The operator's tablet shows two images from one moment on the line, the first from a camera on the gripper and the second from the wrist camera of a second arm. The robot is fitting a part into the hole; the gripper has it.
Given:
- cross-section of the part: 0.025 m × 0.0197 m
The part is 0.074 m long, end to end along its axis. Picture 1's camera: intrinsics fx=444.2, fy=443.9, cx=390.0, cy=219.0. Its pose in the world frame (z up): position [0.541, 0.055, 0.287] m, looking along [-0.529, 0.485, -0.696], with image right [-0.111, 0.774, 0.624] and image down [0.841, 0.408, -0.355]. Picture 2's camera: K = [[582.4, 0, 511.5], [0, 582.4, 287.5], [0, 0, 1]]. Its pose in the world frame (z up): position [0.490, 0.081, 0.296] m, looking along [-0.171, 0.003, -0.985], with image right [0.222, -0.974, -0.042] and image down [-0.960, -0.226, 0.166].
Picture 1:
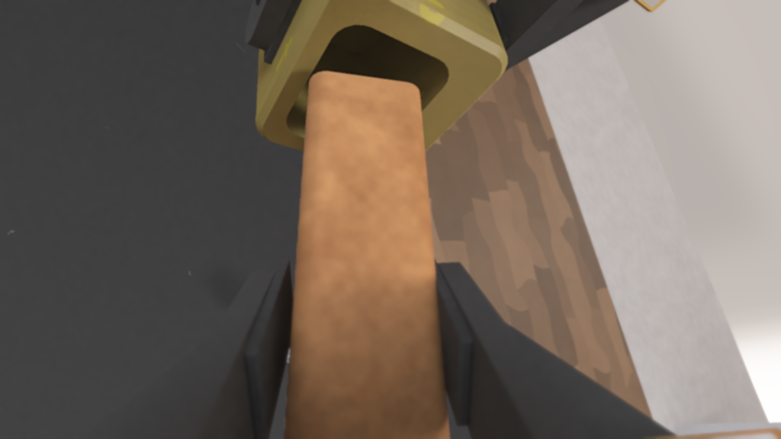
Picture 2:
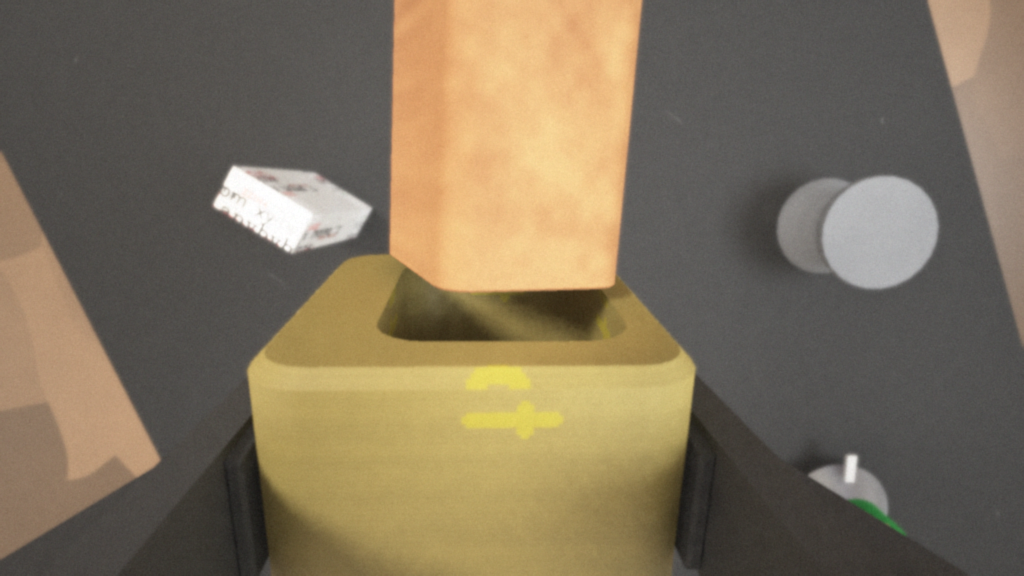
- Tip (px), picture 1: [357, 123]
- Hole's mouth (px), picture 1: [365, 101]
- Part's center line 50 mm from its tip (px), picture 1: [357, 397]
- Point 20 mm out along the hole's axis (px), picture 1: [375, 188]
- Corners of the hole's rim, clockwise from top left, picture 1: [345, 14], [460, 69], [378, 159], [278, 130]
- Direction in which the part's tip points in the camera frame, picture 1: [-0.03, -0.88, 0.47]
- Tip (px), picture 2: [492, 268]
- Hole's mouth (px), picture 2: [499, 293]
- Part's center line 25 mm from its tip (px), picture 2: [505, 38]
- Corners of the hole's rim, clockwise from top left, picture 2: [407, 261], [582, 262], [638, 341], [367, 341]
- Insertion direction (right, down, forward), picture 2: [-0.02, 0.96, 0.28]
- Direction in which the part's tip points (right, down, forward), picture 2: [-0.06, 0.98, 0.20]
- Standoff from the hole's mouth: 1.7 mm
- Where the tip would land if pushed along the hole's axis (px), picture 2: [492, 282]
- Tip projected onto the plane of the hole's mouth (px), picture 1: [356, 117]
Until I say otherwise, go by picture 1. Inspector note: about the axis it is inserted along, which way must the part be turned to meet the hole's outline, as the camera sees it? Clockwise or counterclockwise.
clockwise
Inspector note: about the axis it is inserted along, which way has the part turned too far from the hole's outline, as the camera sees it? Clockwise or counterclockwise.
counterclockwise
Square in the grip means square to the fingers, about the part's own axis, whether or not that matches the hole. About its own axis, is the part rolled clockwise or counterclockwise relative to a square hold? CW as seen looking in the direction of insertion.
Clockwise
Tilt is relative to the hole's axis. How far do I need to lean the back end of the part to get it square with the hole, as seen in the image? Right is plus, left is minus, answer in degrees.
5°
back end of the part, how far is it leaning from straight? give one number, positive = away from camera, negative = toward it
+2°
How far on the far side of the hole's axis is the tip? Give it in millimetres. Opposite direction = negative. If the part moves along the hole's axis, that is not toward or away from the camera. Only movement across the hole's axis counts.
4.0
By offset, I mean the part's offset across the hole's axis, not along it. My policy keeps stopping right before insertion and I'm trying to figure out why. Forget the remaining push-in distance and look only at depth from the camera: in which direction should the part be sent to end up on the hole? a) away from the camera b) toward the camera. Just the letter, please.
b
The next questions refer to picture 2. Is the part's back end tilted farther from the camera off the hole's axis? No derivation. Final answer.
Yes
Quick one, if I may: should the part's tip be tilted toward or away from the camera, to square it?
Away
